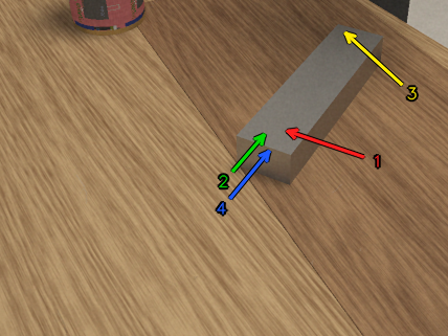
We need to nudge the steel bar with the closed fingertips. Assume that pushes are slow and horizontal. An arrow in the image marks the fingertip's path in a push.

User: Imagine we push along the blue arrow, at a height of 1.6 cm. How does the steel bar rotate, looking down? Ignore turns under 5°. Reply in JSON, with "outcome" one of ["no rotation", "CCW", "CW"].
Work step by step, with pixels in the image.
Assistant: The push goes from (230, 197) to (268, 151).
In the image, it goes mostly up.
The center of mass is at (316, 95).
The push's line passes through the center of mass.
Pushing up, through the center of mass, slides it with almost no turn.
Answer: {"outcome": "no rotation"}
